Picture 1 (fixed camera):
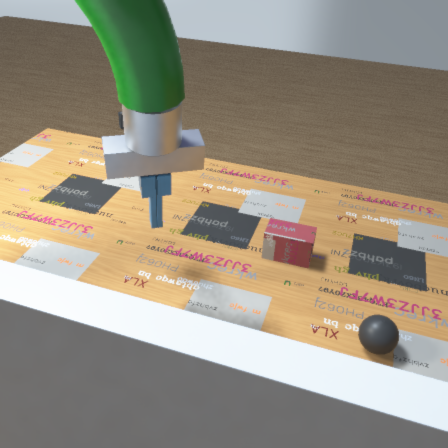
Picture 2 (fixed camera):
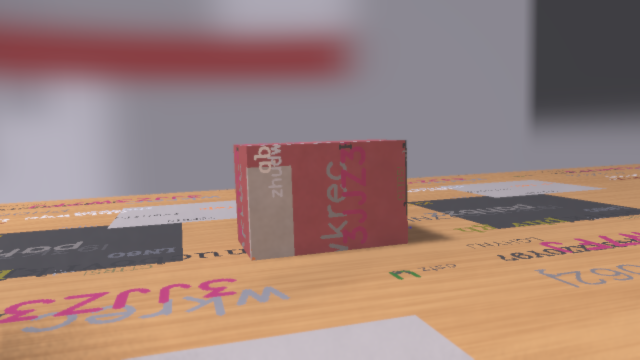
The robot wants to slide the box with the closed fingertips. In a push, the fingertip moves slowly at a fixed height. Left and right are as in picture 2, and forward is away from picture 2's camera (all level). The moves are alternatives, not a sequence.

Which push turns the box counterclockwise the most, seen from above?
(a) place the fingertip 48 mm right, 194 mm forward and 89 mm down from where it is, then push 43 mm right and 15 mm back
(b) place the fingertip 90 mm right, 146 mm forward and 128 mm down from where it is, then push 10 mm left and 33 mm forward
(a)

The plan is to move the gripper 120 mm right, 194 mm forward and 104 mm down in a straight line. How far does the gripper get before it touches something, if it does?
About 209 mm

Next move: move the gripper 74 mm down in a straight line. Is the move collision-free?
Yes.

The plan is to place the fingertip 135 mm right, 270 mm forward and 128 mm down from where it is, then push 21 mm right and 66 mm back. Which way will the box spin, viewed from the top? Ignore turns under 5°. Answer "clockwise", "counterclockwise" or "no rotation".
clockwise

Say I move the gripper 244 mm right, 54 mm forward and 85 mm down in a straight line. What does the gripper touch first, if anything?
Nothing

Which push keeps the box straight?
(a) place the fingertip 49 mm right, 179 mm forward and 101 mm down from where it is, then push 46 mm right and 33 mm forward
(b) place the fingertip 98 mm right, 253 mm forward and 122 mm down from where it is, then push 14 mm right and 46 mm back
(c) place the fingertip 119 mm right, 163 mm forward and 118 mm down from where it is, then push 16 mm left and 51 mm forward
(b)

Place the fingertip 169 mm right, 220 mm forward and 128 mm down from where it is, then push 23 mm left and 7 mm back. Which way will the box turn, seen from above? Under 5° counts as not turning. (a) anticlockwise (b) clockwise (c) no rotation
c

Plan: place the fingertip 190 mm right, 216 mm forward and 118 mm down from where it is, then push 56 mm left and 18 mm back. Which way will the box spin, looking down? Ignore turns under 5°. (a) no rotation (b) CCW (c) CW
c

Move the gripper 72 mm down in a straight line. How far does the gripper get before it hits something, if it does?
All the way
